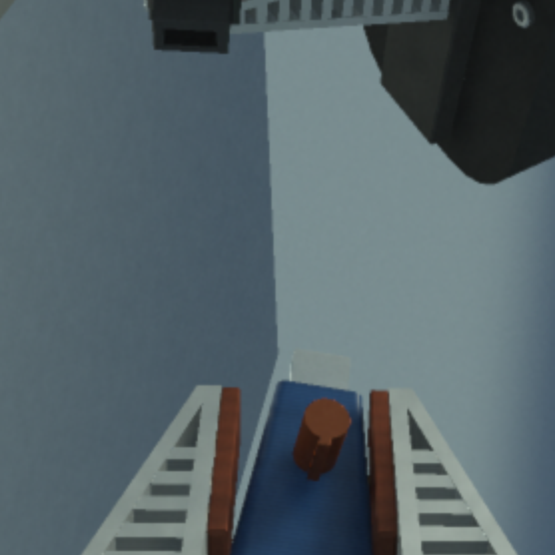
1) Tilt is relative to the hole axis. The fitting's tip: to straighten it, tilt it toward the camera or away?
Toward, by 4°.
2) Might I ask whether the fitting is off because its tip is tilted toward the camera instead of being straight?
No
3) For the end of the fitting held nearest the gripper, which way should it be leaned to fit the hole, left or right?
right
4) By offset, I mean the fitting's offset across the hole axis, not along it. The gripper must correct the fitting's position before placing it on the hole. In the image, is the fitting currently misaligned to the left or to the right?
To the right
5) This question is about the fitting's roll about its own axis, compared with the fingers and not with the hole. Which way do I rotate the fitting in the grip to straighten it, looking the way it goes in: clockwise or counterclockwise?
counterclockwise
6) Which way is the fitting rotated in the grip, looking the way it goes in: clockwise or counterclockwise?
clockwise
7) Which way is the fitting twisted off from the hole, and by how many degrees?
Clockwise, 6°
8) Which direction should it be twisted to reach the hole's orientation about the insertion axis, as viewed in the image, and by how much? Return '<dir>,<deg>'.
counterclockwise,6
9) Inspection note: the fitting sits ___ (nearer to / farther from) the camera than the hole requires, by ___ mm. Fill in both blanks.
Farther from, 2 mm
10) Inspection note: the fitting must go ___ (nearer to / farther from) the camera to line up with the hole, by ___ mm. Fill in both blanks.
Nearer to, 2 mm
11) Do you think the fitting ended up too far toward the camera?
No
